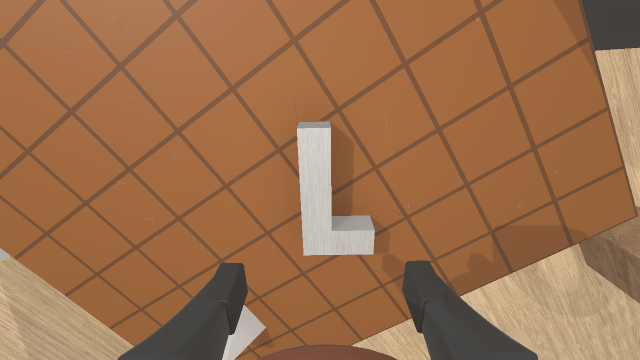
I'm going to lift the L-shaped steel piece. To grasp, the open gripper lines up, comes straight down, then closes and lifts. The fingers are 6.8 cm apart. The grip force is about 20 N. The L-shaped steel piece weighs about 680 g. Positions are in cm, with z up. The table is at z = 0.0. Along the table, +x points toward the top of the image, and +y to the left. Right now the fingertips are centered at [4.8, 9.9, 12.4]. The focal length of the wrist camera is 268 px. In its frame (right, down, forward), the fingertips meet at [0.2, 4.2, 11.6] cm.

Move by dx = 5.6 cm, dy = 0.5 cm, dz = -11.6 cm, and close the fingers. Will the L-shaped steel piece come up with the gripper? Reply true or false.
false
